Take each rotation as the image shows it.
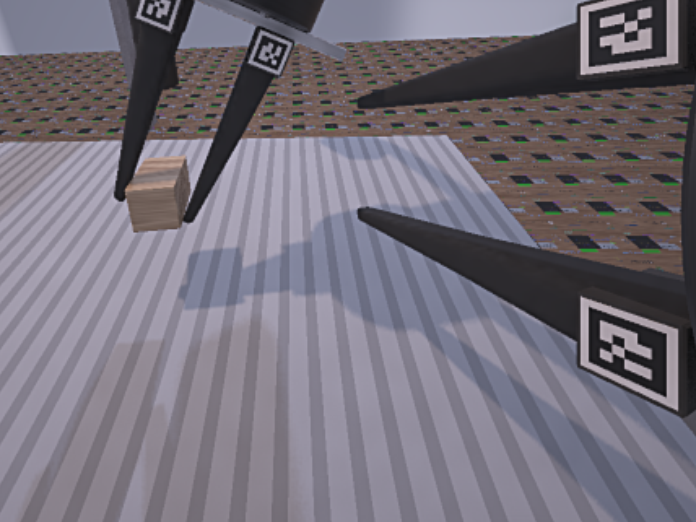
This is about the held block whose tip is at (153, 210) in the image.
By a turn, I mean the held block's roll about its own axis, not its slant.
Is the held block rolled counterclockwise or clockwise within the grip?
counterclockwise
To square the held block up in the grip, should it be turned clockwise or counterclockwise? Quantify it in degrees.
clockwise, 26°
